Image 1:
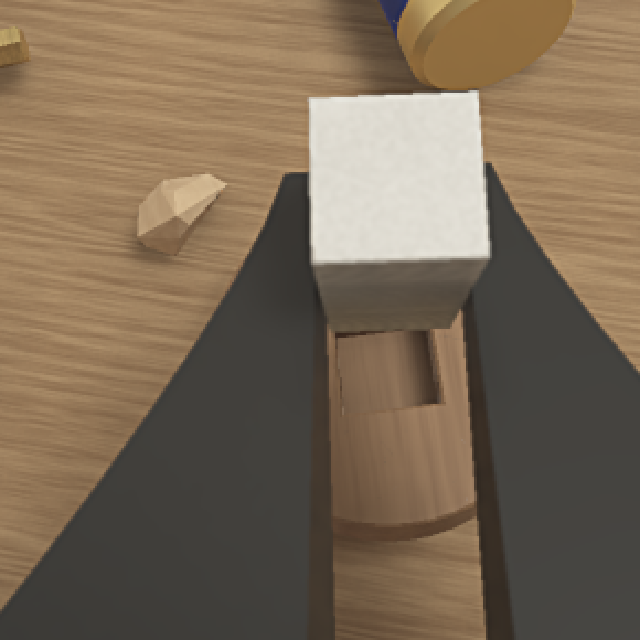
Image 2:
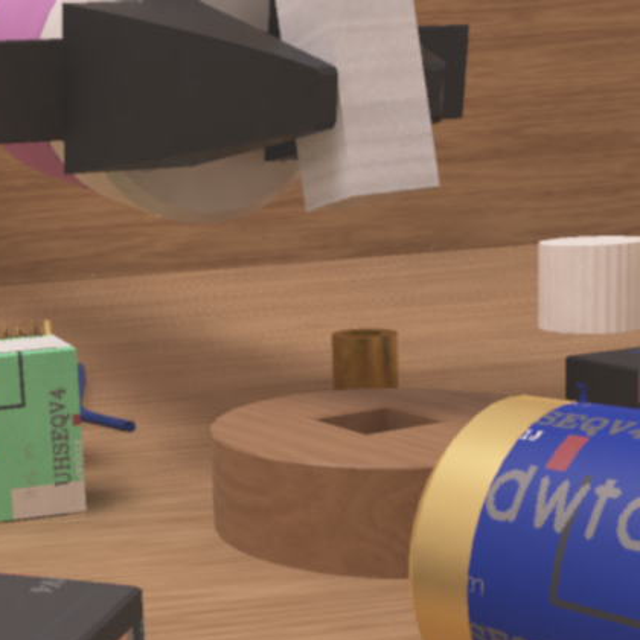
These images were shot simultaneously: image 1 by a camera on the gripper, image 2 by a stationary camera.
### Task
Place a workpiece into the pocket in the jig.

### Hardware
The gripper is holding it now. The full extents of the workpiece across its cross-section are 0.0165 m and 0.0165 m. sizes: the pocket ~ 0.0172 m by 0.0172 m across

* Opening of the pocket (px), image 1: [386, 360]
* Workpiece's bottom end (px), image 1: [387, 272]
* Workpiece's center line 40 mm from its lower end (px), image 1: [395, 191]
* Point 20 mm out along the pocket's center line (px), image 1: [384, 322]
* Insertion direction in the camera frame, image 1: [0.06, 0.43, 0.90]
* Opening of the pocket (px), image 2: [377, 418]
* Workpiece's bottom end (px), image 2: [371, 199]
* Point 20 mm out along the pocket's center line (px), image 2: [374, 309]
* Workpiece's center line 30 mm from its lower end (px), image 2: [346, 30]
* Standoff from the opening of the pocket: 39.5 mm
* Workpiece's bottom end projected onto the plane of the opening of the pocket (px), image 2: [375, 419]
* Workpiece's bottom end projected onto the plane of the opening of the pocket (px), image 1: [389, 356]
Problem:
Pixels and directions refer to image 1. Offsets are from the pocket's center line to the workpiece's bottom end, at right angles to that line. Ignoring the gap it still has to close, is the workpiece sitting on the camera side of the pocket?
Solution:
No
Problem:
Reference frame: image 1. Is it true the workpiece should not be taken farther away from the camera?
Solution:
Yes
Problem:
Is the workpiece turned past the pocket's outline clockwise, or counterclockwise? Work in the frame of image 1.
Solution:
clockwise
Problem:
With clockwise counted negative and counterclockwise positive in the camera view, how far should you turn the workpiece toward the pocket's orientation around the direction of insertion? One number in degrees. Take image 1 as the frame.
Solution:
+5°
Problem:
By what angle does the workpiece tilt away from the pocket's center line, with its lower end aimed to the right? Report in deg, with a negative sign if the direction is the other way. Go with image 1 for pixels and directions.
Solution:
-1
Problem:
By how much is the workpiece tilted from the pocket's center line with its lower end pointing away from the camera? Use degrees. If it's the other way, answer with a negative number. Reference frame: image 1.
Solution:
11
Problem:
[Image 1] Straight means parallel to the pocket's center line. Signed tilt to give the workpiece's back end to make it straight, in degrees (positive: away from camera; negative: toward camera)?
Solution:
+11°
